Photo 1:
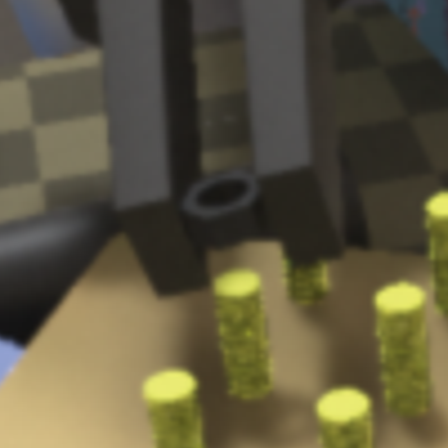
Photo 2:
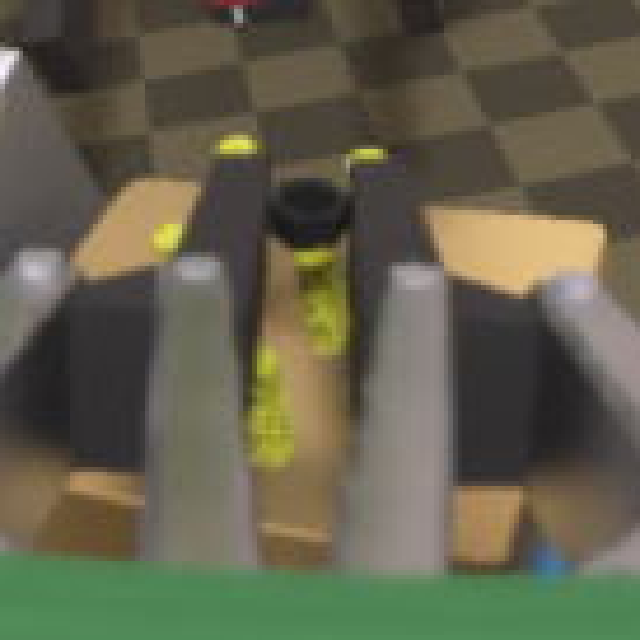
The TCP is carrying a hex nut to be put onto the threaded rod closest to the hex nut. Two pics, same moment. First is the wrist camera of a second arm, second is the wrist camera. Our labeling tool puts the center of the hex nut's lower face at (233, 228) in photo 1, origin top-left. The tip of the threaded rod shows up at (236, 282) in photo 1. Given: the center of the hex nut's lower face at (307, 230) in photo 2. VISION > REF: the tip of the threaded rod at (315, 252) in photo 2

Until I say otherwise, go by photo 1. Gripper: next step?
Tilt the hex nut's rear end 9° right, pivoting on its lower end. Move the hex nut 0.6 mm left and 3.0 mm closer to the camera. Then guide it straight on.
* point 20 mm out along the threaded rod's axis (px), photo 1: (216, 138)
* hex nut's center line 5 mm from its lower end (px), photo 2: (309, 199)
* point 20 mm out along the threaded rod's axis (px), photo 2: (296, 127)
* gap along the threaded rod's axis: 5.9 mm
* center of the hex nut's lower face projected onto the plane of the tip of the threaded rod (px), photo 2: (313, 266)
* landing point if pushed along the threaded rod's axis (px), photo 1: (239, 269)
